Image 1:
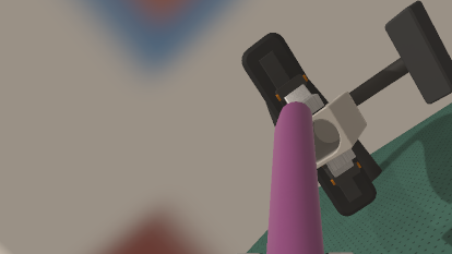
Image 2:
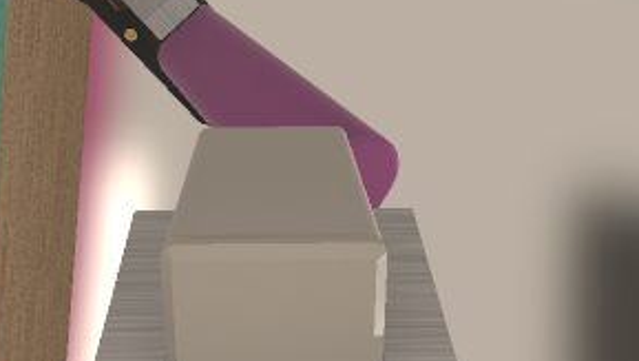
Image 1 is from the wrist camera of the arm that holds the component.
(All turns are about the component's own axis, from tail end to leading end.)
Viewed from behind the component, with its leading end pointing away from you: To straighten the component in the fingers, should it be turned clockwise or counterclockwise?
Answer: Counterclockwise
